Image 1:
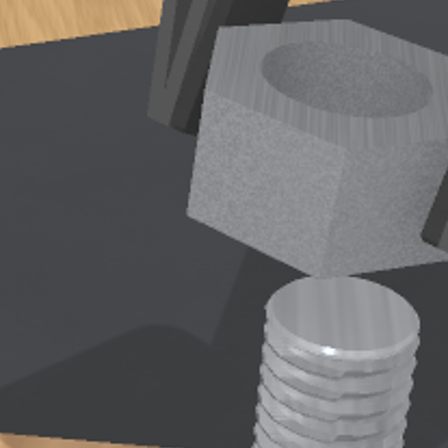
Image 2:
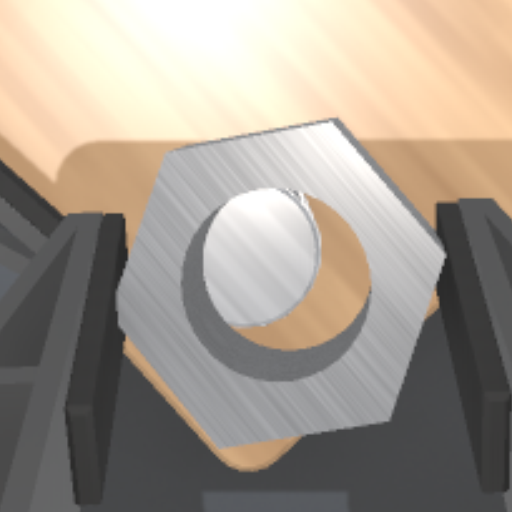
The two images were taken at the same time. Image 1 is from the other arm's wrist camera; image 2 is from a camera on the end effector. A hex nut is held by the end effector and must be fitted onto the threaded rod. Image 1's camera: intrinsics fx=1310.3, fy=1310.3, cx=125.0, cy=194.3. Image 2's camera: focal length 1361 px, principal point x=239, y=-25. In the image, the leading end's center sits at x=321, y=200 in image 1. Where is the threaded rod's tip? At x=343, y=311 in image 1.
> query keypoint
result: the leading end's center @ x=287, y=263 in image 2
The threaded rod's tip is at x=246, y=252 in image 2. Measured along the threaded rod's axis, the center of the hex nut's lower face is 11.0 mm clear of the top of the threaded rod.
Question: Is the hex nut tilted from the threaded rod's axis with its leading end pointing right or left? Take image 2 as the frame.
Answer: Right

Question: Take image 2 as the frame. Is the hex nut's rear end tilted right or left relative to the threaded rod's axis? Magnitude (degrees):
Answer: Left, 5°

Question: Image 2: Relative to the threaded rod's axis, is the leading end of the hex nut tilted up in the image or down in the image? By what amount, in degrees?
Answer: Up, 1°

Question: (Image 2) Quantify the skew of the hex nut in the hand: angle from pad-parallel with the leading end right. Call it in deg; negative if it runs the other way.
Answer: +5

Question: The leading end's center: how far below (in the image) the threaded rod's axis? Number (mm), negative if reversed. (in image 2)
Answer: -0.3
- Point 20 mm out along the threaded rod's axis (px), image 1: x=365, y=131
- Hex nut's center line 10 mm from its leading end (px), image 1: x=339, y=111
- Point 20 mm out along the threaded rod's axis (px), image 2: x=243, y=279
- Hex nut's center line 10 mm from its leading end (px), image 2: x=278, y=278
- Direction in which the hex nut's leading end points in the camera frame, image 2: [0.11, 0.07, 0.99]
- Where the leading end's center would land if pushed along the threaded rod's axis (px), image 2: x=285, y=249
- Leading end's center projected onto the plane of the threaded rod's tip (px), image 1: x=310, y=295

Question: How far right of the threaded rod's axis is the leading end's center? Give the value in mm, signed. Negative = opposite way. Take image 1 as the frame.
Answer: -3.5

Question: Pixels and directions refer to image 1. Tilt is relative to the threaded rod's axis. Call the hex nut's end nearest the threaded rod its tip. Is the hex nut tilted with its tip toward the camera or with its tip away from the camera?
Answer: It's tilted 3° with its tip away from the camera.

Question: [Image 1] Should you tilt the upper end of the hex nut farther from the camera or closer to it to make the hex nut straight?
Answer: farther
